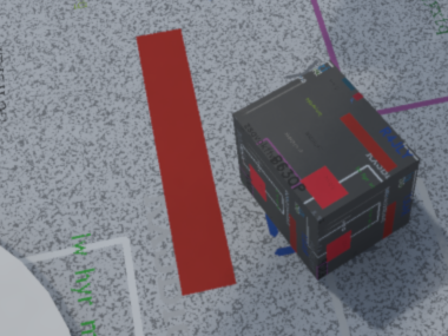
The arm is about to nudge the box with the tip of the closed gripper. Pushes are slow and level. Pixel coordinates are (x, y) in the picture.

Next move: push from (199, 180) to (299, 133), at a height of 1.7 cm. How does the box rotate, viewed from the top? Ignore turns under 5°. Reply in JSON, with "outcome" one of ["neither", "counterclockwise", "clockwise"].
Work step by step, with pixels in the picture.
In the picture, it goes mostly right.
The center of mass is at (324, 170). Projected to the push's height, it's at (323, 183).
The push's line passes above the center of mass.
Pushing right, above the center of mass, turns it clockwise.
Answer: {"outcome": "clockwise"}
